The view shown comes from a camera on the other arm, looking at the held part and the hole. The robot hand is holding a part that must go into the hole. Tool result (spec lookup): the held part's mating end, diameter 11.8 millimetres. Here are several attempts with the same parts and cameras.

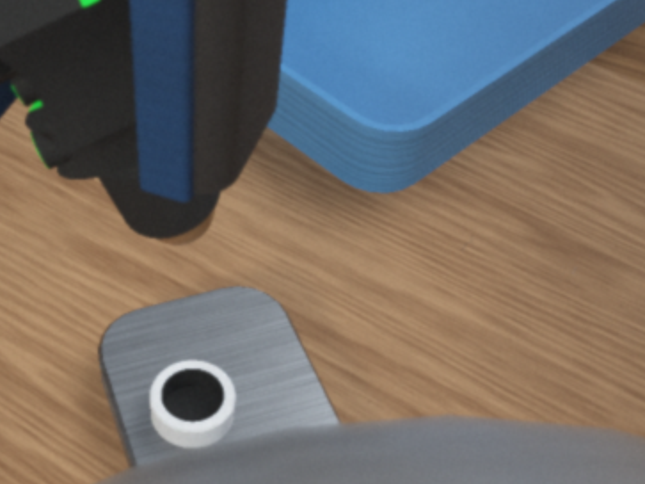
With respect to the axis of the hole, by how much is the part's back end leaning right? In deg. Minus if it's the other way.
-17.2

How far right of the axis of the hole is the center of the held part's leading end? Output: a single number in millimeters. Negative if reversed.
-1.8

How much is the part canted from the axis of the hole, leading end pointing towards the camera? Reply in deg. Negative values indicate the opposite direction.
-7.6

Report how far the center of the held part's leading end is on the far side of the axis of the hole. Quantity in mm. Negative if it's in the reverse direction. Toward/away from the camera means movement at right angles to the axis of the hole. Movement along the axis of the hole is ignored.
-2.3

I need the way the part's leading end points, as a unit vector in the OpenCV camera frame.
[0.27, 0.49, 0.83]

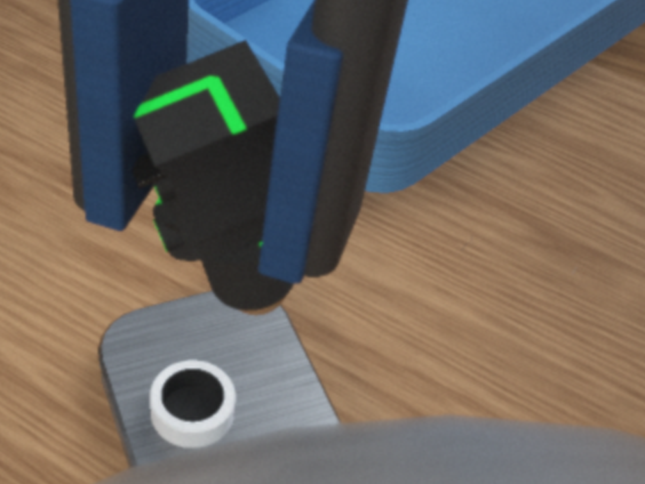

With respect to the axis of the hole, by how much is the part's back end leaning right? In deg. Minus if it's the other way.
-12.9

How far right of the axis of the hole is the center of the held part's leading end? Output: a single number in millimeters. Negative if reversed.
12.1

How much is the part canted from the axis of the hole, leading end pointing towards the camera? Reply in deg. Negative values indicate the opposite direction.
-6.0

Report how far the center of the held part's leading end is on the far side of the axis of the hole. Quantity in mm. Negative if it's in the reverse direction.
4.4

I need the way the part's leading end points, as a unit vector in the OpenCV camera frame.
[0.20, 0.53, 0.82]

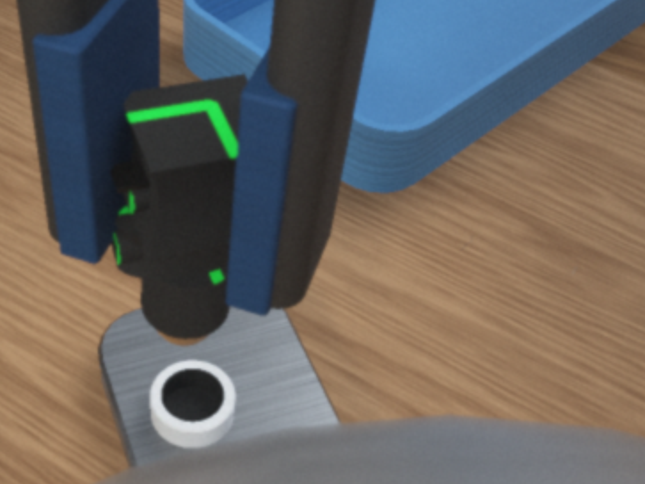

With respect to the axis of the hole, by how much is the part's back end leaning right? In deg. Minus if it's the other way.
2.9

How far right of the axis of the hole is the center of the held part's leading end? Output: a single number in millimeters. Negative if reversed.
-1.8

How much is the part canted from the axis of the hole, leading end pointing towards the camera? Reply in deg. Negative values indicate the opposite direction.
-1.2

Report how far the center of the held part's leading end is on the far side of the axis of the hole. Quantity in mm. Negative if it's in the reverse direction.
-0.4

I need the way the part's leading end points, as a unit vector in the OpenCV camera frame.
[-0.08, 0.60, 0.80]

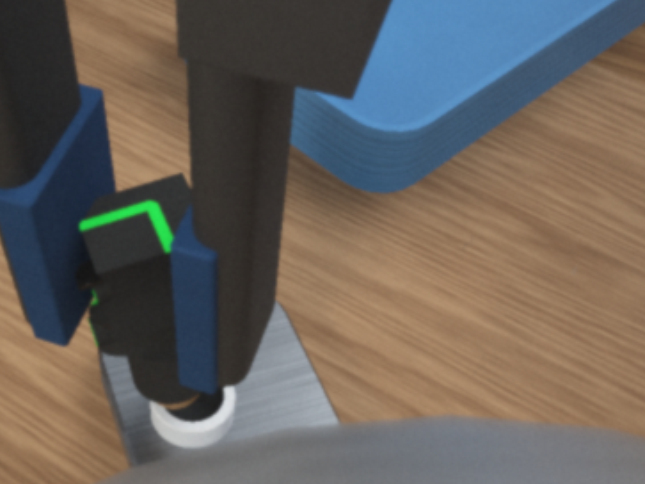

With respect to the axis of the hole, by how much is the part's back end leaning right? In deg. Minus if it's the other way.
-6.0

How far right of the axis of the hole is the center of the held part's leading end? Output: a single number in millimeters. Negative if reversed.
-3.6

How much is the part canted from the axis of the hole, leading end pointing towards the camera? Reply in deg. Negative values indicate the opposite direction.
0.7

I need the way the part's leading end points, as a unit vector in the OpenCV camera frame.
[0.08, 0.62, 0.78]

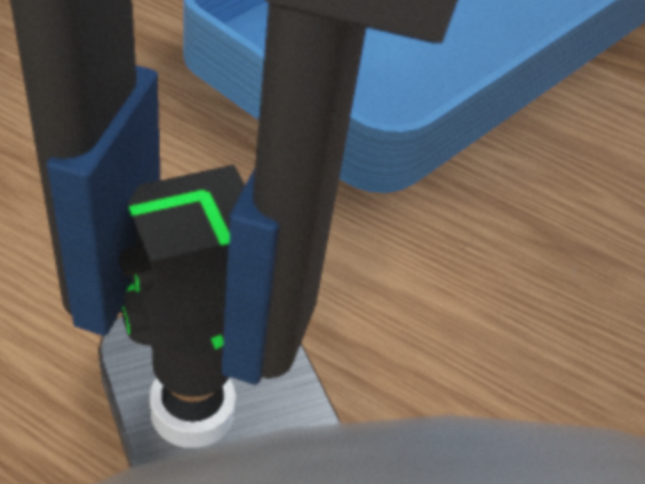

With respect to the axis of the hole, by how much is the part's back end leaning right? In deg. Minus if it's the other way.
0.0

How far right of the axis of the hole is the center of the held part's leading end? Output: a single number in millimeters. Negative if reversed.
0.0

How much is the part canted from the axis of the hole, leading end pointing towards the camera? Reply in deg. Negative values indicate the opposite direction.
0.0

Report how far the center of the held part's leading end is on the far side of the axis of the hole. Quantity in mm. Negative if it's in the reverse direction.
0.0

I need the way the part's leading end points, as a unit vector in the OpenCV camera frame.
[-0.03, 0.62, 0.79]

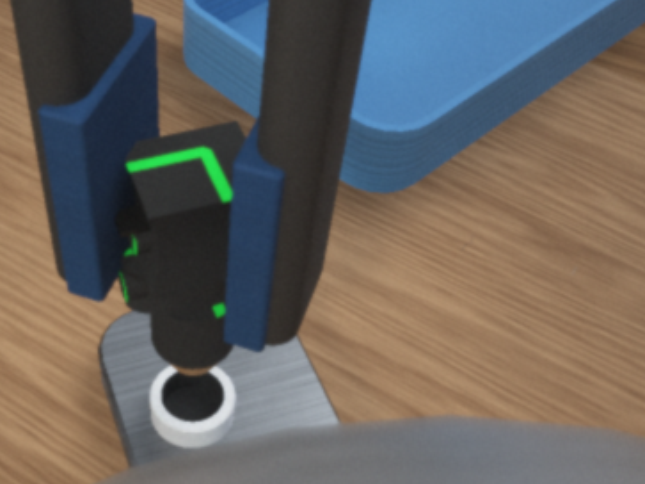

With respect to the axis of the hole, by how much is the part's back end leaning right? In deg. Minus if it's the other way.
0.0

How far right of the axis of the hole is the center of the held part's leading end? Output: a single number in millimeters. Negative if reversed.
0.0

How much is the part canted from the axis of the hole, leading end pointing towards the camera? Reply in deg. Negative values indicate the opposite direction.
0.0

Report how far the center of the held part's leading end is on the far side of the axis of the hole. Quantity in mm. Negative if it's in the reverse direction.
0.1

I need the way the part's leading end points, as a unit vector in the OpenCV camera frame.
[-0.03, 0.62, 0.79]

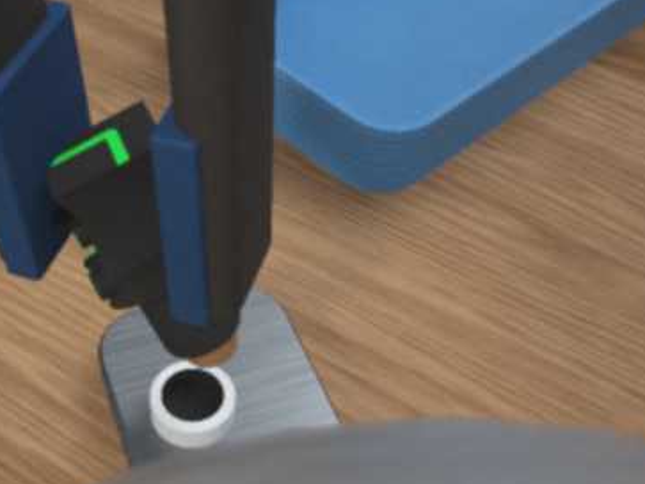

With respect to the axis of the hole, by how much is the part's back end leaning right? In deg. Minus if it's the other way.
-23.6

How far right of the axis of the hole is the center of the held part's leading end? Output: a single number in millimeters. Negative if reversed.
4.1

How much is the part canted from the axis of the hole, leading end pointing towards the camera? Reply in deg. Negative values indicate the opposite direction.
9.4

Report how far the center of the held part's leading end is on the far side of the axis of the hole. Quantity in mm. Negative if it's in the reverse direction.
0.6

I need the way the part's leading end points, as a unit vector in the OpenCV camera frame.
[0.37, 0.69, 0.62]
